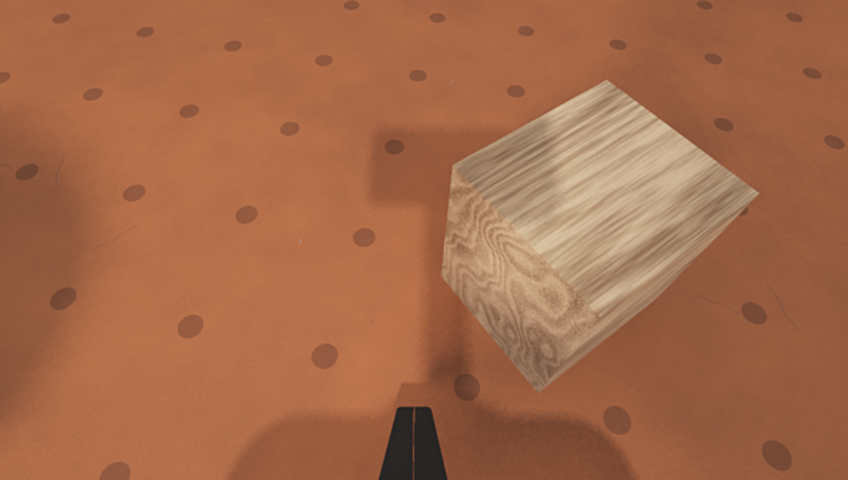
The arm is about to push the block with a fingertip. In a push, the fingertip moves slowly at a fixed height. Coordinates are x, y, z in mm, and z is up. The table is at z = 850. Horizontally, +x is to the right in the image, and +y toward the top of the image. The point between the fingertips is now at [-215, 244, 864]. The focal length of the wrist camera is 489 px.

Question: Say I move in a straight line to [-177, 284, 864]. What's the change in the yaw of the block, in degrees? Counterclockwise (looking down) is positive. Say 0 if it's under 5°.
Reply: 0
